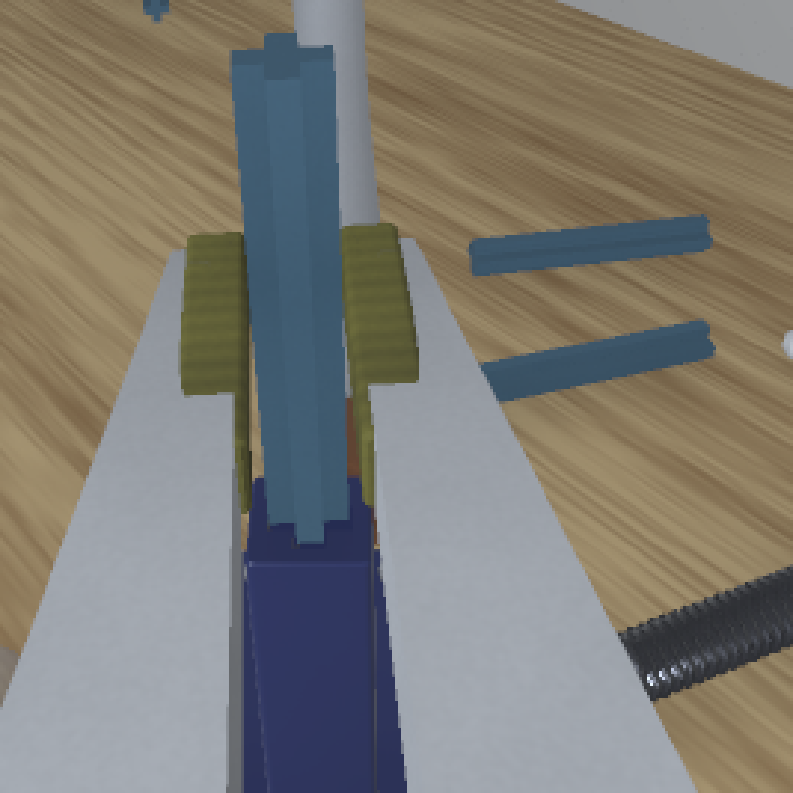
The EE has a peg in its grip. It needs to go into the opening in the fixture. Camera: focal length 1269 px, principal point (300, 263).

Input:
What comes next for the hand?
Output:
Turn the peg 4.5° clockwise, as seen from its upper end. Shift the peg 0.7 mm away from the camera. Then push it straight in.
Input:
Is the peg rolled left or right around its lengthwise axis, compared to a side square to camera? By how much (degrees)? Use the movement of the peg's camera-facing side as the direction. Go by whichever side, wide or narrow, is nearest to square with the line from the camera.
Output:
0.0°
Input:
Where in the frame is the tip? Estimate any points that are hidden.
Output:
(308, 511)
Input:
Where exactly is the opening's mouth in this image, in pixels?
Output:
(310, 517)
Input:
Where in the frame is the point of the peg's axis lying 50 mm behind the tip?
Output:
(286, 137)
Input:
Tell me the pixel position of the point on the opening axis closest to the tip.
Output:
(310, 507)
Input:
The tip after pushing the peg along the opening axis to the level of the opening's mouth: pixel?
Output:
(309, 522)
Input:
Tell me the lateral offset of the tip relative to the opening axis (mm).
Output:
0.8 mm
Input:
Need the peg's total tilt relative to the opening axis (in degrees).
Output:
1.8°
